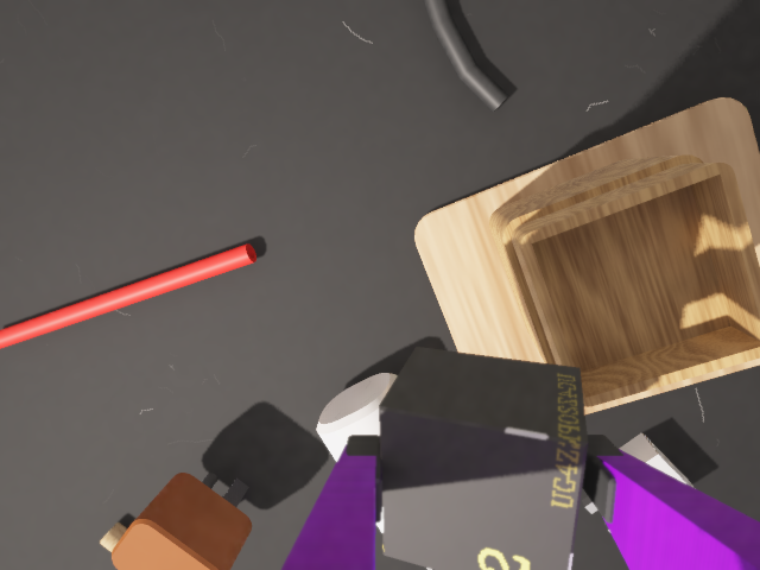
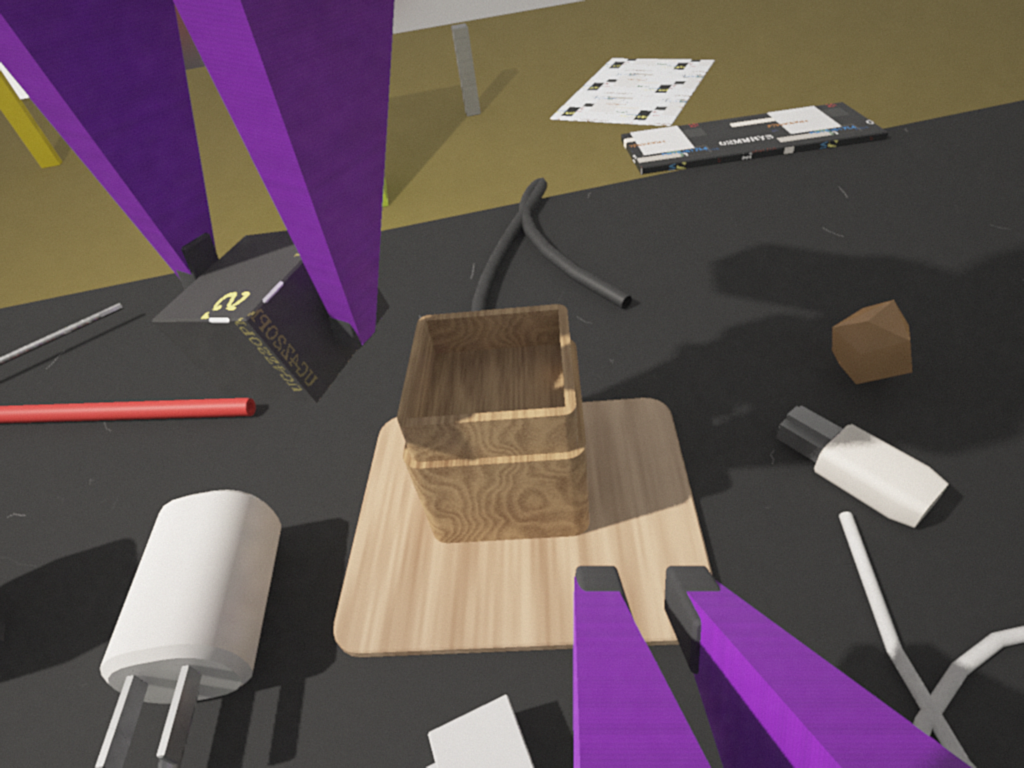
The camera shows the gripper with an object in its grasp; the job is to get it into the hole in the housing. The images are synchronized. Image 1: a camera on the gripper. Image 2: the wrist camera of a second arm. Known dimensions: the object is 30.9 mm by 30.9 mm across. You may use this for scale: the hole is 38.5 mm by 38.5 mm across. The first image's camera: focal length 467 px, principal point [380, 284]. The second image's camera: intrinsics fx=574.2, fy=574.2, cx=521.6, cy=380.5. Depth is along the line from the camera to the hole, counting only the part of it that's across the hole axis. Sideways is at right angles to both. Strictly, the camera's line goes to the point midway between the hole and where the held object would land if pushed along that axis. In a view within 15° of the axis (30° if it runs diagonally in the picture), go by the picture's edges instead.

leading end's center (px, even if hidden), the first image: [489, 423]
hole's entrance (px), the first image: [648, 293]
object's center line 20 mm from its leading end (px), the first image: [475, 492]
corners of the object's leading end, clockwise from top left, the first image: [418, 347], [577, 368], [561, 500], [418, 469]
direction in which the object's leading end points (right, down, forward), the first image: [0.33, -0.30, 0.89]
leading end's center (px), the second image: [309, 351]
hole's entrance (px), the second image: [488, 359]
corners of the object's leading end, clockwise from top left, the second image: [302, 310], [388, 309], [317, 402], [228, 394]
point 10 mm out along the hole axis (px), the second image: [482, 329]
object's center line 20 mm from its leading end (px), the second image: [256, 284]
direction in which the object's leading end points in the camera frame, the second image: [0.33, 0.68, 0.65]
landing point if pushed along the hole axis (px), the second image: [331, 397]
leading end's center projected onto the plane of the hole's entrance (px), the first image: [483, 389]
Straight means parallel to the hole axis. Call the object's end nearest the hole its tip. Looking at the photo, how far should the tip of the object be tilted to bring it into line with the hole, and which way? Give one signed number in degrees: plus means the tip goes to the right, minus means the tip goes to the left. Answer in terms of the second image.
-12°
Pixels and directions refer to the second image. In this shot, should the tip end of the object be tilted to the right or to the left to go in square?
It should be tilted to the left.
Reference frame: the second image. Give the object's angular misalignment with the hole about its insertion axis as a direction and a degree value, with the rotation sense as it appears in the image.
clockwise 22 deg
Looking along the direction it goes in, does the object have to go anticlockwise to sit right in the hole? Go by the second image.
Yes
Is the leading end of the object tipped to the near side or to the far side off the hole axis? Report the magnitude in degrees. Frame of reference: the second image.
near side, 5°
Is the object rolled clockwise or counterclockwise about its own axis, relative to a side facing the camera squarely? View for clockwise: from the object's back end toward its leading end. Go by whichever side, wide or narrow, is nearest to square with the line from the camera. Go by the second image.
counterclockwise
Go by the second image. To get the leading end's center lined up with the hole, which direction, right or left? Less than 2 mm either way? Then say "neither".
right
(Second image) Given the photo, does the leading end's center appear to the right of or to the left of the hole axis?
left
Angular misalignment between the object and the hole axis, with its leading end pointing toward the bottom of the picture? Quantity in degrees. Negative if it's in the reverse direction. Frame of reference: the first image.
-5
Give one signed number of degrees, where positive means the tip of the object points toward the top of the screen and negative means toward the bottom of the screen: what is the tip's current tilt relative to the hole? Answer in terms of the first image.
5
